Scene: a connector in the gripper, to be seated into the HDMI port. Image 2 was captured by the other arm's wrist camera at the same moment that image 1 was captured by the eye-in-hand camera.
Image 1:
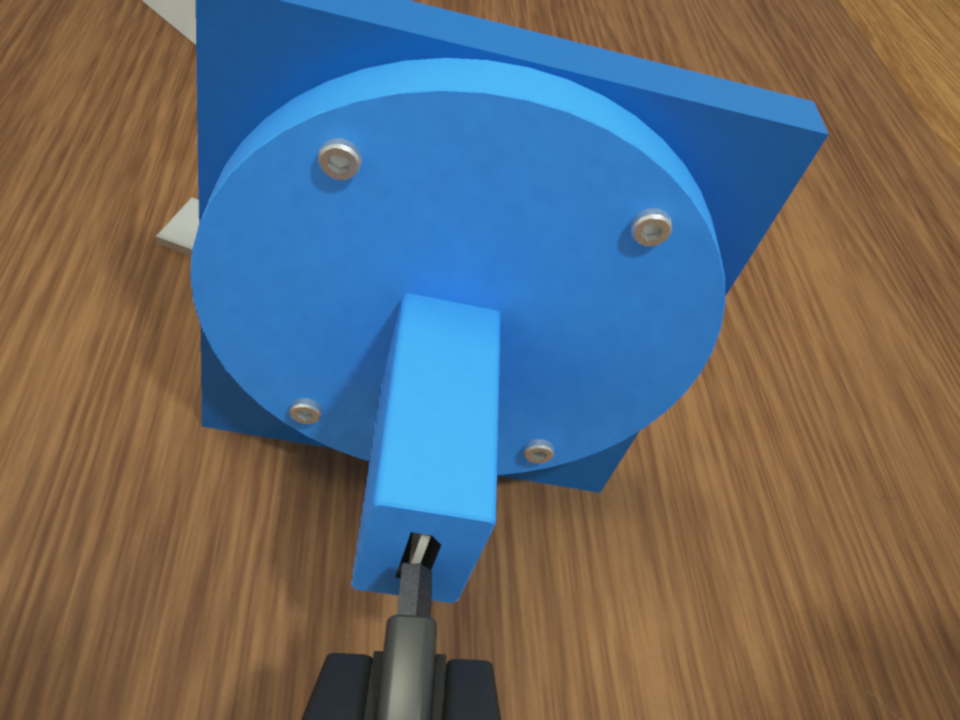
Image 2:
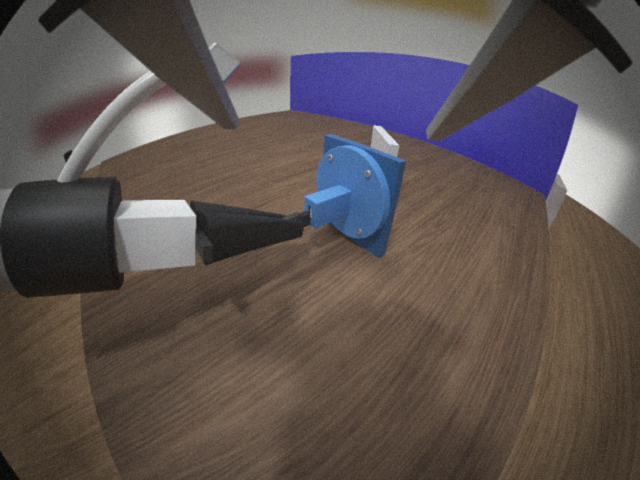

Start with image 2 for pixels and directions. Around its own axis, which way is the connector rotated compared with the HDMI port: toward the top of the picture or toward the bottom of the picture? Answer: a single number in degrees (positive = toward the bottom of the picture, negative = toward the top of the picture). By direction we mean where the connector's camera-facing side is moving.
-11
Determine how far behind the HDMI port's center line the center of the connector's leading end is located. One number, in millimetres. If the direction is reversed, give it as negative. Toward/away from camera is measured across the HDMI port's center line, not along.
2
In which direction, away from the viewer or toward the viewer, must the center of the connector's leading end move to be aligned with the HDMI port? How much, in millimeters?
toward, 2 mm
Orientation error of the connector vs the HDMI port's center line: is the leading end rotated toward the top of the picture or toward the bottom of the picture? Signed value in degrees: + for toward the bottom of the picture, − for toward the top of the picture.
0
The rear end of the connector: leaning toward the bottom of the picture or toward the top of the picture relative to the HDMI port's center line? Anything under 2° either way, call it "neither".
neither
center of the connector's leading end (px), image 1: (417, 584)
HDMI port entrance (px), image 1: (418, 558)
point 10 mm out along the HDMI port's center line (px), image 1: (413, 619)
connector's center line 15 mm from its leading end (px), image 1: (408, 680)
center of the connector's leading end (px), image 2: (308, 218)
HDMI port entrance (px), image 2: (309, 212)
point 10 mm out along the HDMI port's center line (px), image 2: (301, 216)
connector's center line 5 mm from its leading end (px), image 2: (304, 219)
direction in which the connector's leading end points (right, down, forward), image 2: [0.76, -0.38, 0.53]
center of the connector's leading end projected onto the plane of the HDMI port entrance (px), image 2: (310, 217)
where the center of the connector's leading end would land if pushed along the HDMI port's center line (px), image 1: (418, 572)
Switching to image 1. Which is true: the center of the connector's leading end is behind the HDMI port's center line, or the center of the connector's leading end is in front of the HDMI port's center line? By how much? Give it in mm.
behind, 5 mm
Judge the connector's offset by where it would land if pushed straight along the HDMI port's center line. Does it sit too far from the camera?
Yes.
